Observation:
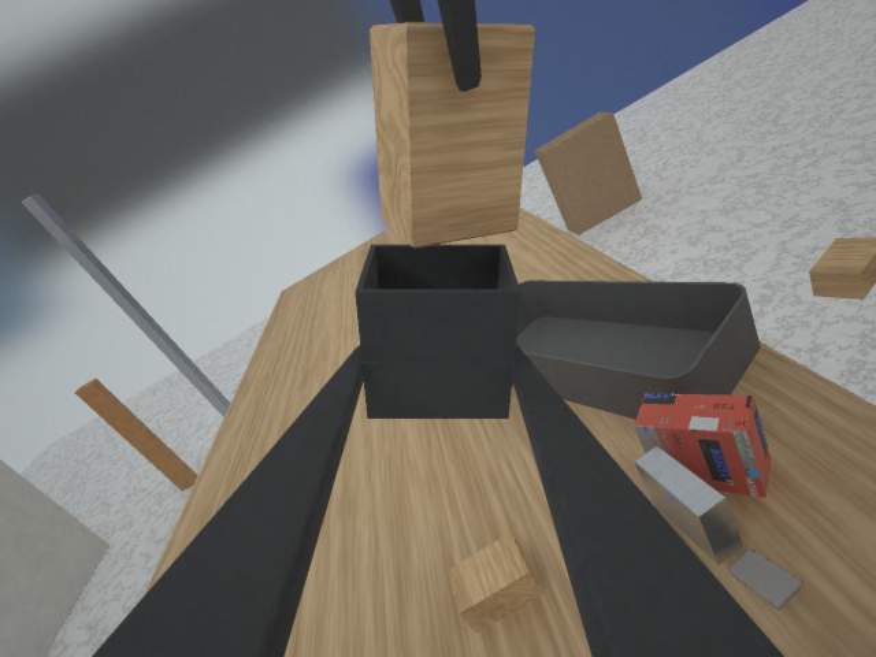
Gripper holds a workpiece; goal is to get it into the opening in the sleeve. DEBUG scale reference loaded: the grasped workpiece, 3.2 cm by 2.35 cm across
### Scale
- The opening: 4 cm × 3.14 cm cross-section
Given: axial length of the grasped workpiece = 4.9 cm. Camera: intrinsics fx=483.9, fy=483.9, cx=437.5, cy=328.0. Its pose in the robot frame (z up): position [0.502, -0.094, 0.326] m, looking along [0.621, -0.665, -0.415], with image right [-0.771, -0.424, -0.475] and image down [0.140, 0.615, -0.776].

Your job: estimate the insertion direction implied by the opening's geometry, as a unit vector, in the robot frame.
[0.44, 0.19, -0.88]
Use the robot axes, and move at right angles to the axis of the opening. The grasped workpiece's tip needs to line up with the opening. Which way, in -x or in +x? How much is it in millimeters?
0.4 mm +x
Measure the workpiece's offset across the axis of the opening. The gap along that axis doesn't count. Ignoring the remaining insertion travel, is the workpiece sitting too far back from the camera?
Yes.
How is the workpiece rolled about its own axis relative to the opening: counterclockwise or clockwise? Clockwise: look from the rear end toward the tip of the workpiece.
counterclockwise
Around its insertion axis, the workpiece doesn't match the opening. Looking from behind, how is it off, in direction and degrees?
Counter-clockwise by 26°
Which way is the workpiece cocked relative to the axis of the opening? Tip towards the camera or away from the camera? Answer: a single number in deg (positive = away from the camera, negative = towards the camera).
0
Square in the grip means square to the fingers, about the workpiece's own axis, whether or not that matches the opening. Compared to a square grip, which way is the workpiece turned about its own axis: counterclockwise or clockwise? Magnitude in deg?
3° counterclockwise
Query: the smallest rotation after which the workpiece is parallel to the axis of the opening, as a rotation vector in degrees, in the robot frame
[0, 0, 0]
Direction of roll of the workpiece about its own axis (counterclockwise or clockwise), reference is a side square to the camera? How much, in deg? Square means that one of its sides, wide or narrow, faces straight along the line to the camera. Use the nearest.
27° counterclockwise
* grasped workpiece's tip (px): (447, 227)
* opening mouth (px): (438, 265)
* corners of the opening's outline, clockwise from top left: (375, 246), (500, 246), (513, 289), (362, 289)
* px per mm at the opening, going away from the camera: 1.4
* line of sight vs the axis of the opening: 67°
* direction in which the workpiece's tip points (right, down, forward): [0.00, 0.86, 0.51]
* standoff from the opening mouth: 10.2 mm
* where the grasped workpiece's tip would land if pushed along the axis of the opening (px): (447, 260)
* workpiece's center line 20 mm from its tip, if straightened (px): (448, 155)
